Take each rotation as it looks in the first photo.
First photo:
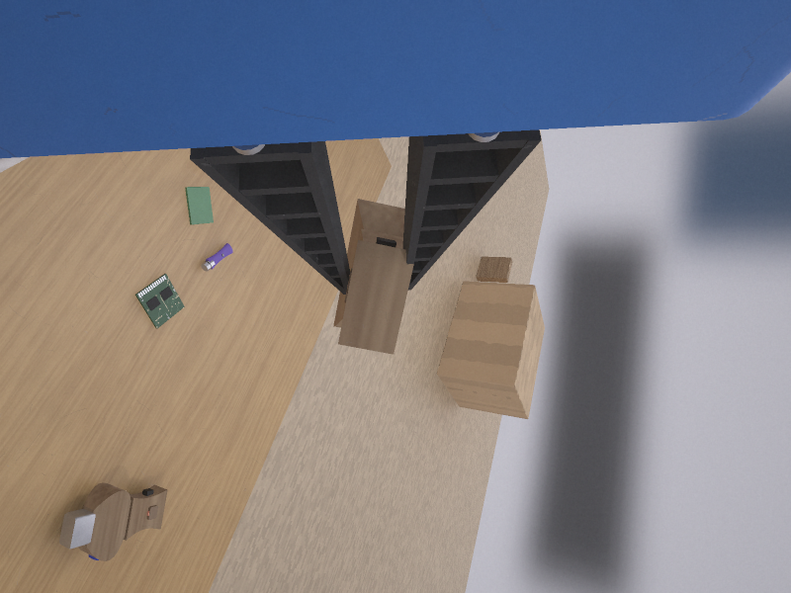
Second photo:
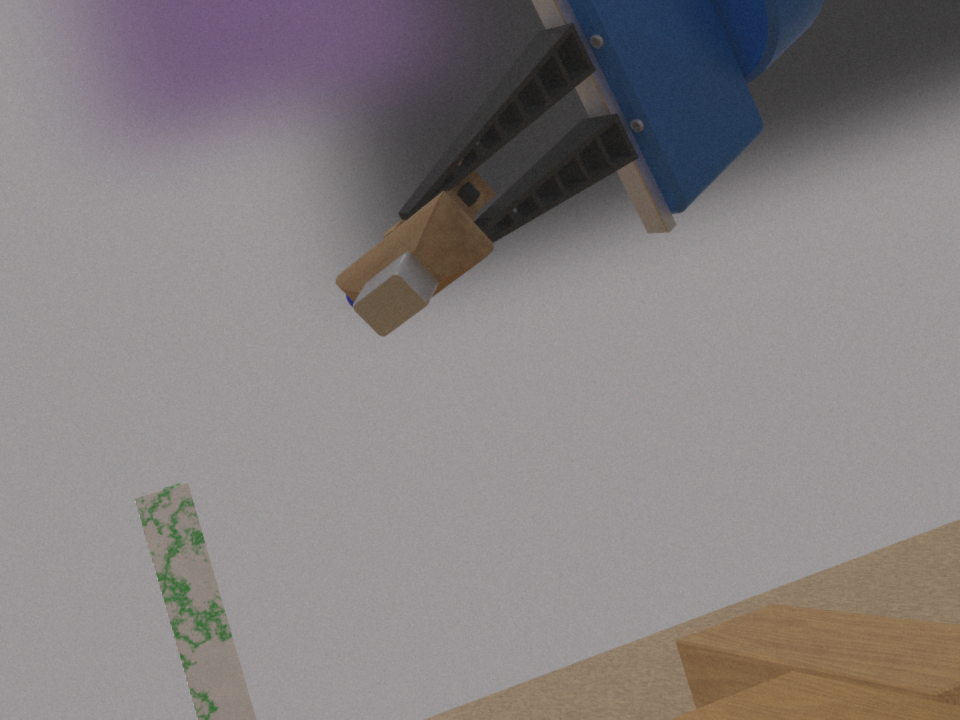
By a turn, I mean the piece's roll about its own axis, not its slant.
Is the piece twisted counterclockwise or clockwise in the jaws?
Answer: clockwise
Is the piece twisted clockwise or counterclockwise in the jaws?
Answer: clockwise
